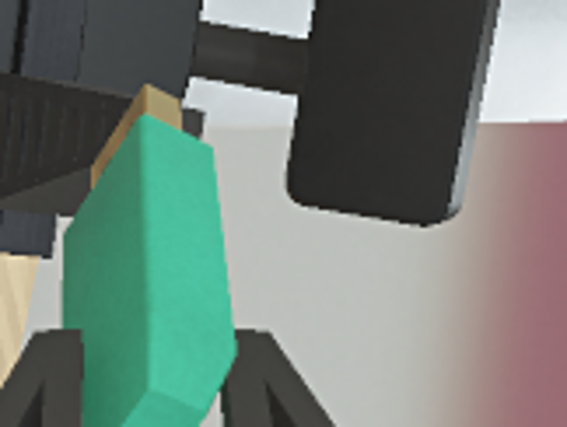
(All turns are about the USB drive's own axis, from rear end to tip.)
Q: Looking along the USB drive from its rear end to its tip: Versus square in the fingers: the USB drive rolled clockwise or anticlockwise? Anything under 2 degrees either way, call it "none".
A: clockwise
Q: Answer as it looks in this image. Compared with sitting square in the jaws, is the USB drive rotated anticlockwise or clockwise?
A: clockwise
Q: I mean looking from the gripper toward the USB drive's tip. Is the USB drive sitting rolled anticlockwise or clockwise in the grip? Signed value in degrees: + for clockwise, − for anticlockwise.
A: 29
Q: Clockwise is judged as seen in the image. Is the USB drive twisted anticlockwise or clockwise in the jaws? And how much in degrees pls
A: 29 degrees clockwise
